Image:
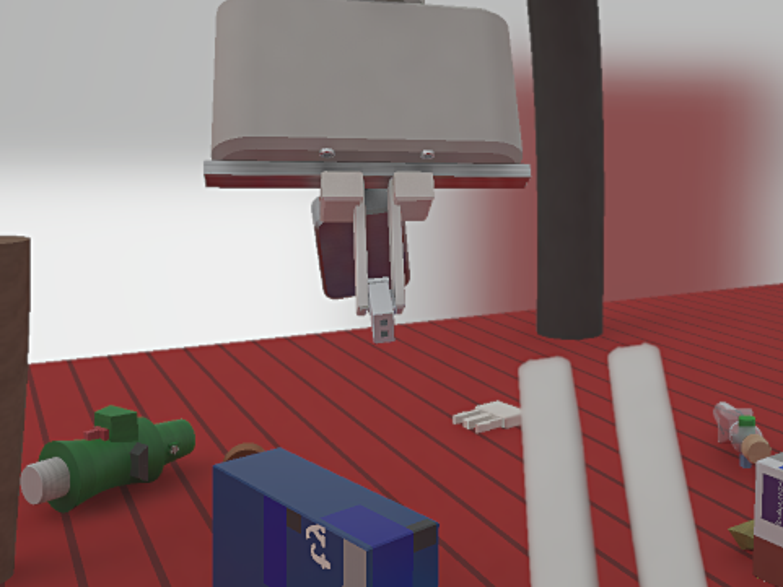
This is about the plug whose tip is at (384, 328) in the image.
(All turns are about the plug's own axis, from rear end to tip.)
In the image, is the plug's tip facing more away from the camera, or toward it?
toward
